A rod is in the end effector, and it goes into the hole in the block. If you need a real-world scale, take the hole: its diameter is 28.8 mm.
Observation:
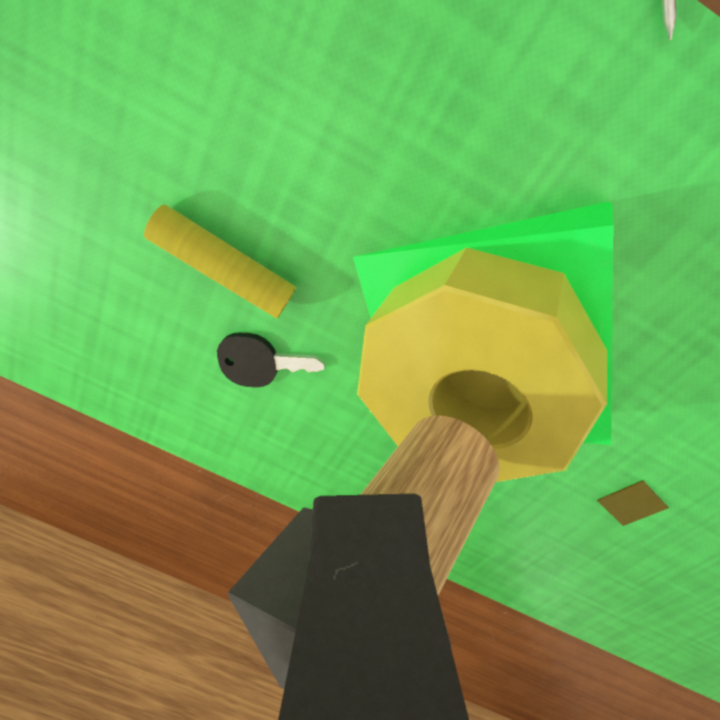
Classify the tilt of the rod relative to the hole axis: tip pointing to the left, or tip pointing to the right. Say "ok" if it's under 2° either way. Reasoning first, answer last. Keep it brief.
Tip at (452, 454)
10 mm back along its center line: (437, 477)
If it were straight, that would be at (443, 480)
The difference has a component of 6.3 px to the left
At about 3.78 px/mm, that's 6.3 / 3.78 = 1.7 mm
Its rear end leans asin(1.7 / 10) = 10° that way, so its tip points to the right
Answer: right
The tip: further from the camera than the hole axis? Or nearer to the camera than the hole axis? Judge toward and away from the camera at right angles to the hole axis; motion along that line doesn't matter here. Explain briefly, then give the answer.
Tip at (452, 454), hole at (478, 411)
Gap along the axis ≈ 13.6 mm
Pushed straight in, it lands at (463, 423)
Its miss has a component of 16.7 px further from the camera
Scale that way ≈ 2.4 px/mm
Offset = 16.7 / 2.4 = 7.0 mm
Answer: further
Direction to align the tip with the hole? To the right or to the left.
right
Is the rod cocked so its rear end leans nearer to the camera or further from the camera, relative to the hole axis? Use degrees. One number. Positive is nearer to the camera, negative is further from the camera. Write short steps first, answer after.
Tip at (452, 454)
10 mm back along its center line: (437, 477)
If it were straight, that would be at (443, 480)
The difference has a component of 0.5 px nearer to the camera
At about 2.33 px/mm, that's 0.5 / 2.33 = 0.2 mm
Its rear end leans asin(0.2 / 10) = 1° that way, so its tip points further from the camera
Answer: 1
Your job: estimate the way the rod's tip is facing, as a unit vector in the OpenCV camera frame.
[0.54, -0.49, 0.69]
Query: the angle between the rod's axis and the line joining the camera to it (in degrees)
48
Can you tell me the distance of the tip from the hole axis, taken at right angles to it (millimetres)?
7.6
